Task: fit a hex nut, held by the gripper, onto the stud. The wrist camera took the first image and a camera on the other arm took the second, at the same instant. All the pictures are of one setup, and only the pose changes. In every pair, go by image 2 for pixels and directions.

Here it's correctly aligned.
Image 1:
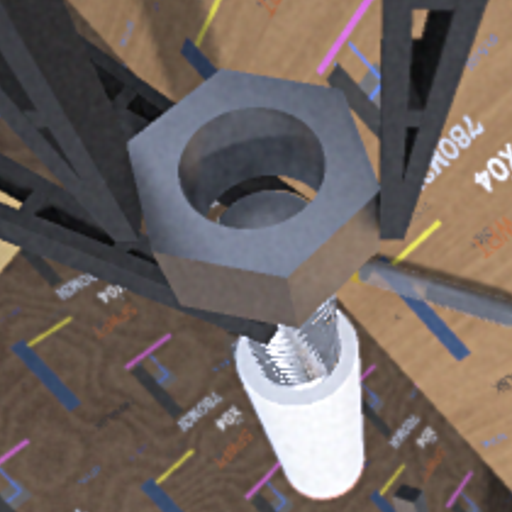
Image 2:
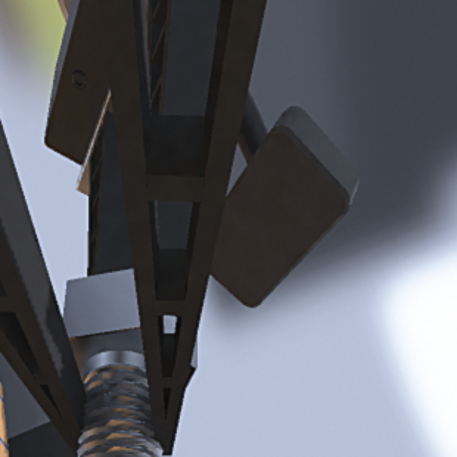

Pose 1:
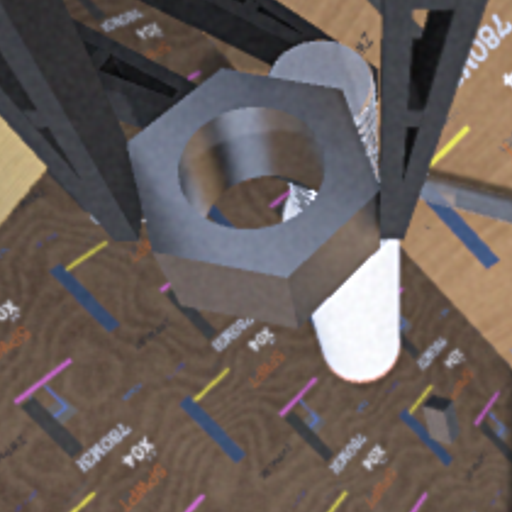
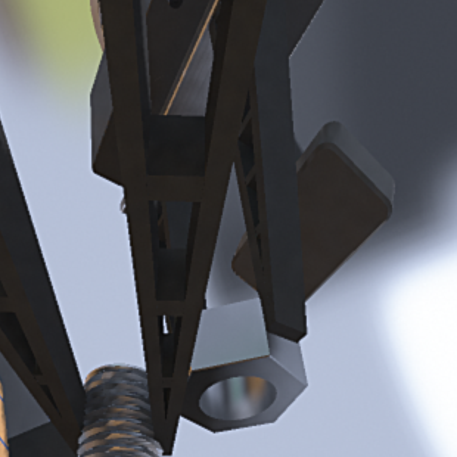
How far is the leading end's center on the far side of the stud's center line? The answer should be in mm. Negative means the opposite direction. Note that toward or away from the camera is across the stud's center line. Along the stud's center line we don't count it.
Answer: +7.5

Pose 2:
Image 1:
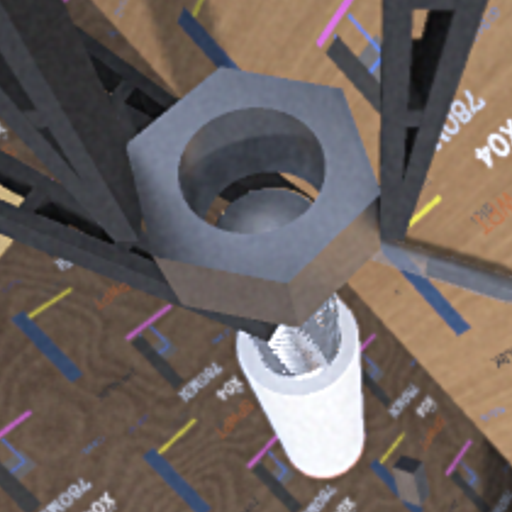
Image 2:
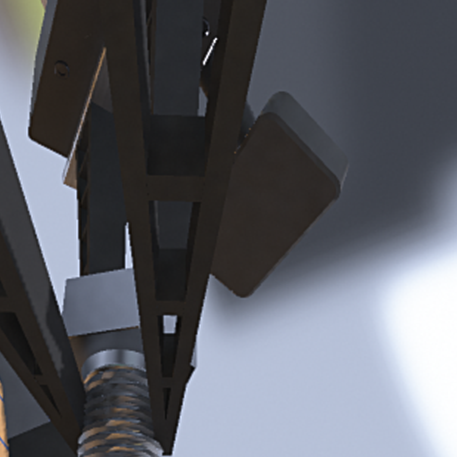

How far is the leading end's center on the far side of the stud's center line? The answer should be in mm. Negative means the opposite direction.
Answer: -0.1

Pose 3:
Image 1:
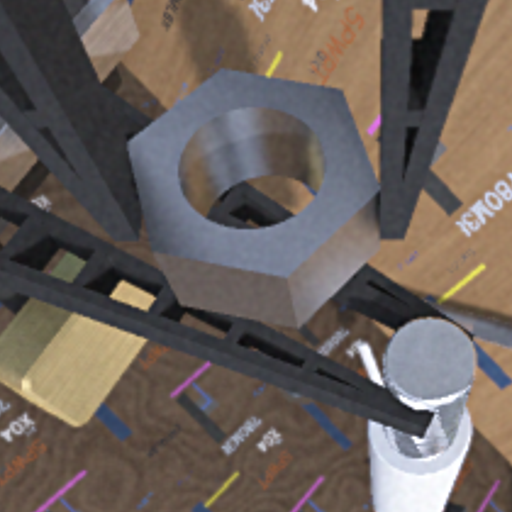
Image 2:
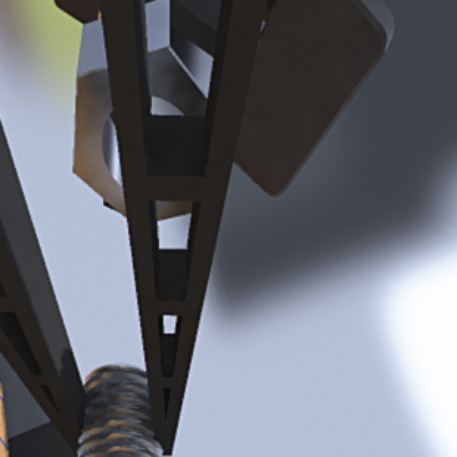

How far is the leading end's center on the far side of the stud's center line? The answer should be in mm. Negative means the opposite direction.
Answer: -29.1

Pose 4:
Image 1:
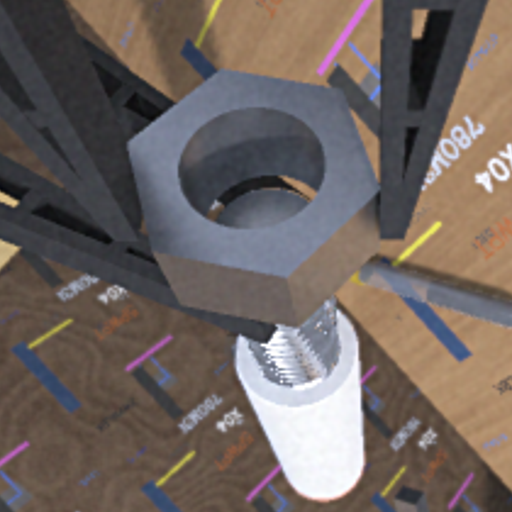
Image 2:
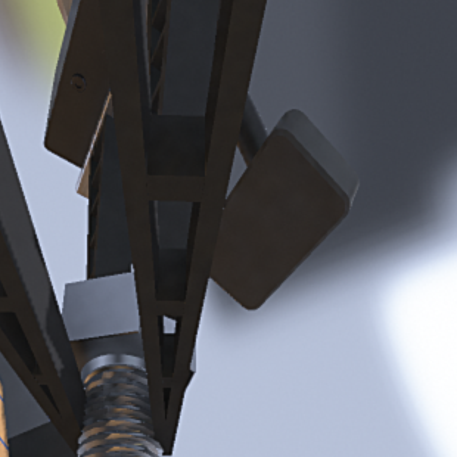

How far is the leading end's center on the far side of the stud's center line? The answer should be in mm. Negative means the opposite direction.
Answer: 0.0

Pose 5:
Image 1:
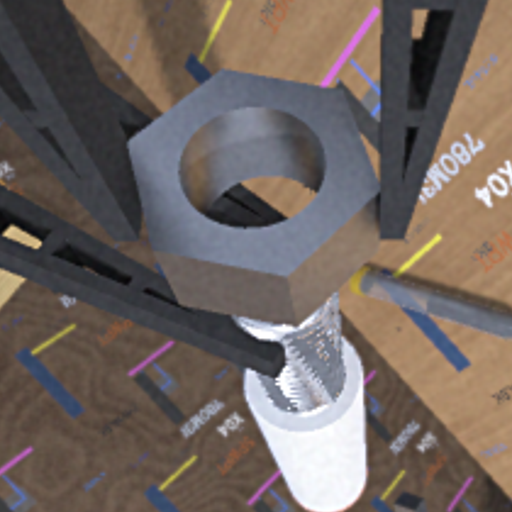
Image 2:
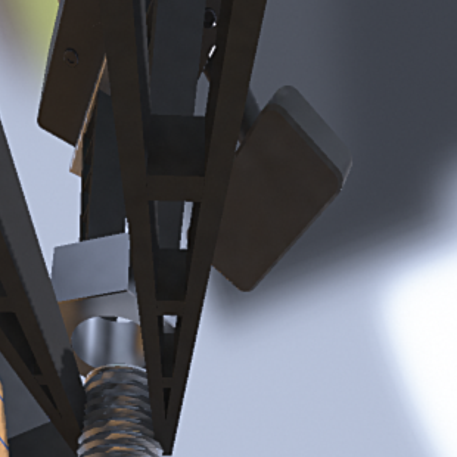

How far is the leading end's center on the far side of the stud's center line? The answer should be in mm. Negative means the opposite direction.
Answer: -2.1
